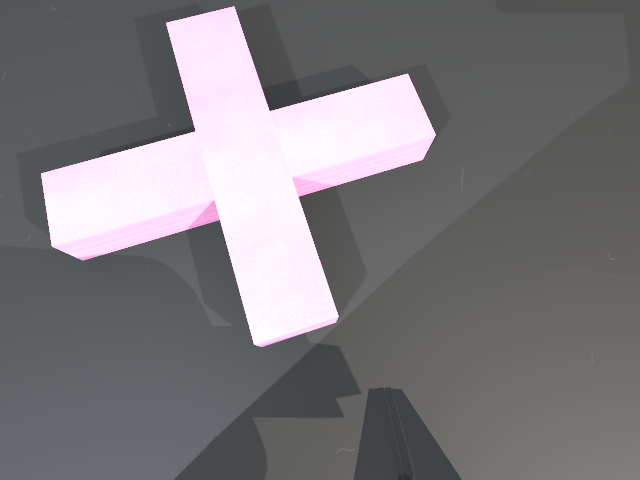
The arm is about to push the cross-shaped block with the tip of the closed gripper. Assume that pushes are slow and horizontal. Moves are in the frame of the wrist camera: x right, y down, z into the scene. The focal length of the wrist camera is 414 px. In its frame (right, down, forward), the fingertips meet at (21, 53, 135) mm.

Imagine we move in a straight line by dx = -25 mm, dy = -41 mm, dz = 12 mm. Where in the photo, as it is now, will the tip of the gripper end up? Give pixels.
(307, 273)

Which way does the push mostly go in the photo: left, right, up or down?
up

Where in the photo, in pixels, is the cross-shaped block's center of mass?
(247, 166)

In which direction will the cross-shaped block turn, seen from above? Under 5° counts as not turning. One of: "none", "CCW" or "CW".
none
